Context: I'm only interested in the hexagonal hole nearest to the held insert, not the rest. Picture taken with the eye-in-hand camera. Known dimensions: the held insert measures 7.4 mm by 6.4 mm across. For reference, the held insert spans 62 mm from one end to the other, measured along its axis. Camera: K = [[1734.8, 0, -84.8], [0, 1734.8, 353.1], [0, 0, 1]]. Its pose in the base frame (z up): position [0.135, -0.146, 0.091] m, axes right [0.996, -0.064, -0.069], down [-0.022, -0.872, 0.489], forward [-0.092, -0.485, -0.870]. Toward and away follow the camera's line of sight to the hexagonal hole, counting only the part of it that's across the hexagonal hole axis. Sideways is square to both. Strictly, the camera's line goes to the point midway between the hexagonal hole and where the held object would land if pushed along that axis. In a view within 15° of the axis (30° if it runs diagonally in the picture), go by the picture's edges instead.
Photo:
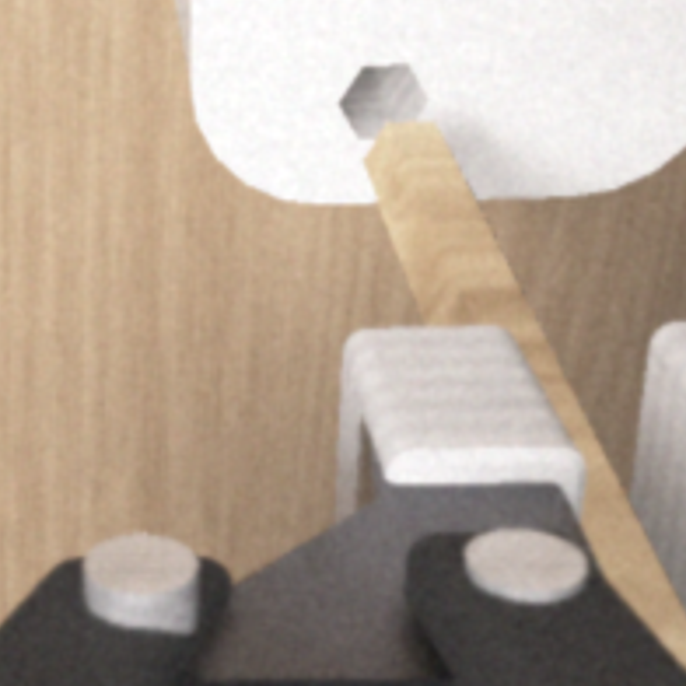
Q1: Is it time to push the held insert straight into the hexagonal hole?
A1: Yes. It's lined up and straight, so slide it straight in.
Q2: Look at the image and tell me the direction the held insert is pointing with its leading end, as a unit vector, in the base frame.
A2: [0.00, 0.00, -1.00]
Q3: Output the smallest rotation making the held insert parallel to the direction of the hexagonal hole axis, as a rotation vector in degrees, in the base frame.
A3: [0, 0, 0]
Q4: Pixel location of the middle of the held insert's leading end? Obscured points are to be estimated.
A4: (408, 158)
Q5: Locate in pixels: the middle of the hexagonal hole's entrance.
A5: (383, 102)
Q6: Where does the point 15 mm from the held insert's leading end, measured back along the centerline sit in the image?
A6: (444, 239)
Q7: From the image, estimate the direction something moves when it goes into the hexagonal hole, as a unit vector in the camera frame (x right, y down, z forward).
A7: [0.07, -0.49, 0.87]
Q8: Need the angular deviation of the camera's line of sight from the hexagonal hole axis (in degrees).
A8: 23
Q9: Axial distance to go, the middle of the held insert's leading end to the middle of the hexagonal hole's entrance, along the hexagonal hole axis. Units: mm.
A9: 12.5 mm
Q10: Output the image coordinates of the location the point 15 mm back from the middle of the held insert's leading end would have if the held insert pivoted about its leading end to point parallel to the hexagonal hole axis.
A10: (444, 239)
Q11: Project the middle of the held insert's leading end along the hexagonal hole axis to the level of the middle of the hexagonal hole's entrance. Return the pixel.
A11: (382, 102)
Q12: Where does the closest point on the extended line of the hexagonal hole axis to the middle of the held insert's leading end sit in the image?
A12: (408, 158)
